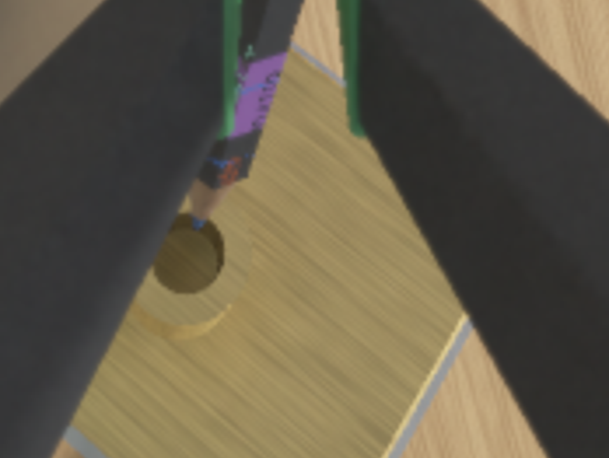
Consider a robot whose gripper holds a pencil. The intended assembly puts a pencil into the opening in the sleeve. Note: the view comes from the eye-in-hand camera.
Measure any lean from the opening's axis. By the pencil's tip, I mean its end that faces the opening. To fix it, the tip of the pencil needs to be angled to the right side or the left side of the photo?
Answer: It needs to be angled to the right side.

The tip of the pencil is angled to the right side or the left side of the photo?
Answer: It is angled to the left side.

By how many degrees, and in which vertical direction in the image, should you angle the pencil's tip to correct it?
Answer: 21° up
